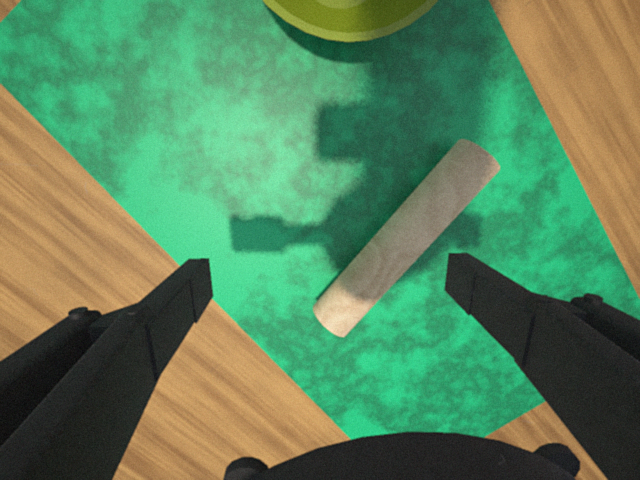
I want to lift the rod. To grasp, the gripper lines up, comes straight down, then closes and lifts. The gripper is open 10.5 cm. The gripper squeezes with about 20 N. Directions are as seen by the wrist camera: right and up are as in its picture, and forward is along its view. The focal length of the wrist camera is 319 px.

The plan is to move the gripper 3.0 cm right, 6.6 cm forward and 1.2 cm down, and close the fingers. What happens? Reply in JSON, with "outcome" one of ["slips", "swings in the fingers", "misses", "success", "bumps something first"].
{"outcome": "slips"}

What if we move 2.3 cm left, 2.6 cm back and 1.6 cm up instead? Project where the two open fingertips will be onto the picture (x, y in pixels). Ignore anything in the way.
[123, 242] and [412, 236]
